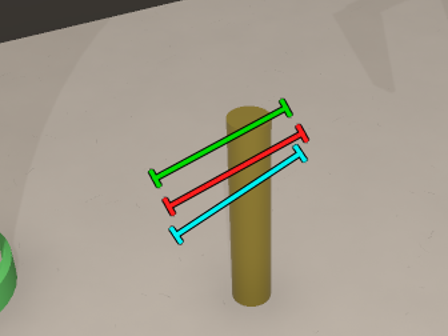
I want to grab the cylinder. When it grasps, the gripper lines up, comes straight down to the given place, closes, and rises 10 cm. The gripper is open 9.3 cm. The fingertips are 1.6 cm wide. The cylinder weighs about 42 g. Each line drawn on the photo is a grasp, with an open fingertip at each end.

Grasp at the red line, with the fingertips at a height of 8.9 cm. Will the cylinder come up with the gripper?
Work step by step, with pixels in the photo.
Open fingertips: (169, 206) and (302, 133)
Way in: clear.
The fingers overlap it by 2.9 cm from their tips.
Width at the pads: 2.3 cm
Once gripped, the pads press on it head-on.
Weight: about 42 g
Center of mass: (250, 212), 0.3 cm horizontally from the middle of where it's gripped
The pads can hold that.
Answer: Yes.
